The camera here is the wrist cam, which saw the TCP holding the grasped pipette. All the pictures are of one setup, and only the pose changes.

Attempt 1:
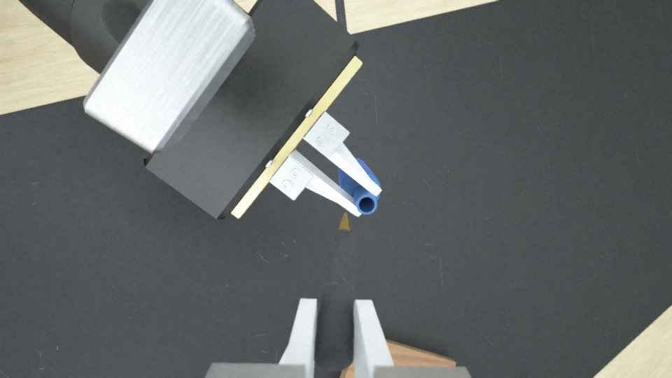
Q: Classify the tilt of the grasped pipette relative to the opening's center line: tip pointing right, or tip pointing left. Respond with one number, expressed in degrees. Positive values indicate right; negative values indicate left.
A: 8

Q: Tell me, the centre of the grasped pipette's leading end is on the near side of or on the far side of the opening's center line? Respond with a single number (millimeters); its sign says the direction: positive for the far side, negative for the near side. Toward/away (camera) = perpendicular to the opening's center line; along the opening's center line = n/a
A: 0.8
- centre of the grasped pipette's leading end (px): x=345, y=213
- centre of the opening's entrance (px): x=366, y=204
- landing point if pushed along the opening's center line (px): x=345, y=212

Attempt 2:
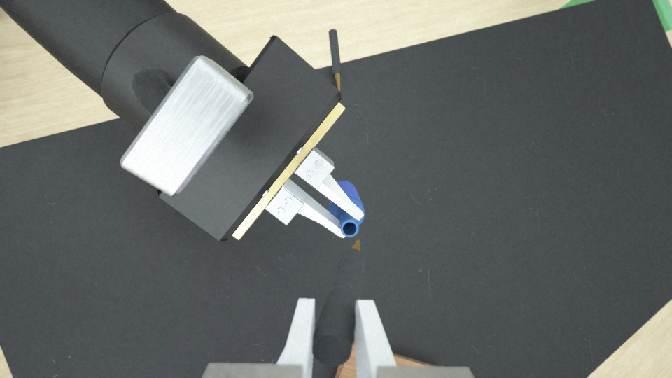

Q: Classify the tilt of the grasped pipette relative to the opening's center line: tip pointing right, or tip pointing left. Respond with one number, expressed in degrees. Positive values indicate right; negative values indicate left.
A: 10

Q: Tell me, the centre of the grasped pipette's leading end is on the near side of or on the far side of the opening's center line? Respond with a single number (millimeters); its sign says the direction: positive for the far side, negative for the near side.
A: -0.1
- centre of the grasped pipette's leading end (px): x=358, y=240
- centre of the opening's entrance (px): x=349, y=228
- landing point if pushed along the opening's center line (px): x=355, y=227
